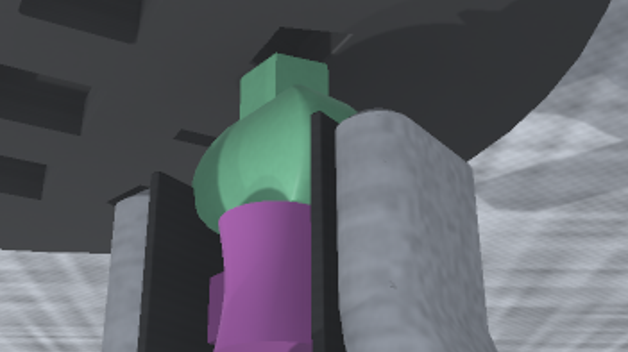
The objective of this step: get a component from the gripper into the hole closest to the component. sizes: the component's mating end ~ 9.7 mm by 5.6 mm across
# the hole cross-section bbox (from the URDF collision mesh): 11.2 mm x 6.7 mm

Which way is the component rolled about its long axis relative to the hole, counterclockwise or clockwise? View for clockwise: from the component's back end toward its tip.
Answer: Clockwise

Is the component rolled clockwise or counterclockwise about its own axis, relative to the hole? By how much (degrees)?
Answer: Clockwise, 12°

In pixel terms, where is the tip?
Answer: x=278, y=73

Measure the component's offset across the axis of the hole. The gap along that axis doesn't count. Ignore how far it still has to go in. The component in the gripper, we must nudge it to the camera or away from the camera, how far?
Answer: To the camera, 3.4 mm.

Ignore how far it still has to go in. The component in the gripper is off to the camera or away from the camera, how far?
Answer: Away from the camera, 3.4 mm.

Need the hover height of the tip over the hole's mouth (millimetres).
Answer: 0.1 mm

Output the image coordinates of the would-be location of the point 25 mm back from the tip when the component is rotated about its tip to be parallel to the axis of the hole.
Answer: x=276, y=294

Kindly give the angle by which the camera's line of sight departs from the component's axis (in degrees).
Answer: 57°

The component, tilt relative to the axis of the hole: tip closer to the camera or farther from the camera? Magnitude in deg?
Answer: 0°

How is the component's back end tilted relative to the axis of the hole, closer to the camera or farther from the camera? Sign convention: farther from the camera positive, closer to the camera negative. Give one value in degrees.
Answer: 0

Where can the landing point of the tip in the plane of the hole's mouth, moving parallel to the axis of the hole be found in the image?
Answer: x=278, y=72

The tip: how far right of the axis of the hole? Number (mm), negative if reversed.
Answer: -1.7

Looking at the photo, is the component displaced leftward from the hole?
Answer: Yes

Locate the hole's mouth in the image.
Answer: x=294, y=54

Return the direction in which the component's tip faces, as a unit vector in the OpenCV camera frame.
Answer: [0.01, -0.91, 0.42]
